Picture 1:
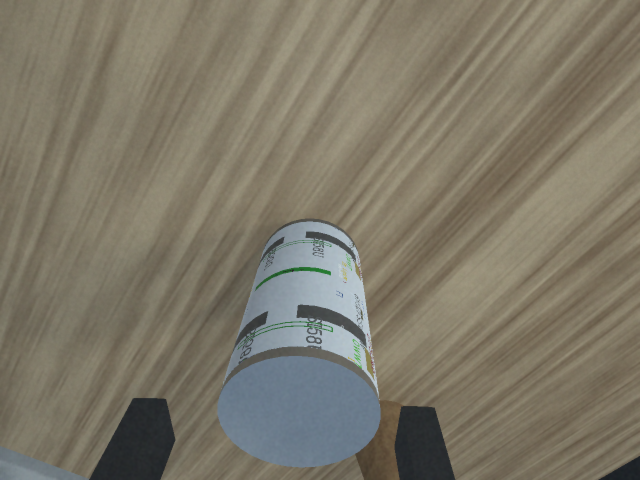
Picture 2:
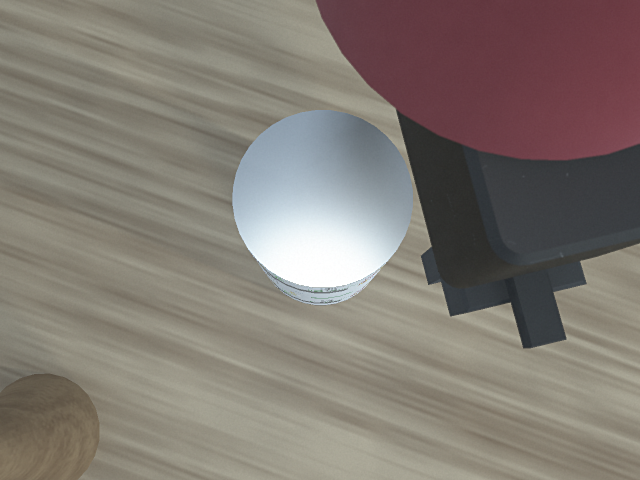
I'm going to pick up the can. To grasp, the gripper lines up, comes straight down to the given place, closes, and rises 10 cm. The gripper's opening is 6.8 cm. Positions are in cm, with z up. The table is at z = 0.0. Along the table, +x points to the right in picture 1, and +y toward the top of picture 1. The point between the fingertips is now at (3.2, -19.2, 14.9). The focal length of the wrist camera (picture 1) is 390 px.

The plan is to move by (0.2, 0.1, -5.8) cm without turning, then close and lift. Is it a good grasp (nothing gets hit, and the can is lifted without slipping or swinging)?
No

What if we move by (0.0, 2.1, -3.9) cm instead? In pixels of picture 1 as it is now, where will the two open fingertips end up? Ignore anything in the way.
(200, 285) and (385, 290)

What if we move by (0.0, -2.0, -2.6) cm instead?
(205, 392) and (381, 398)
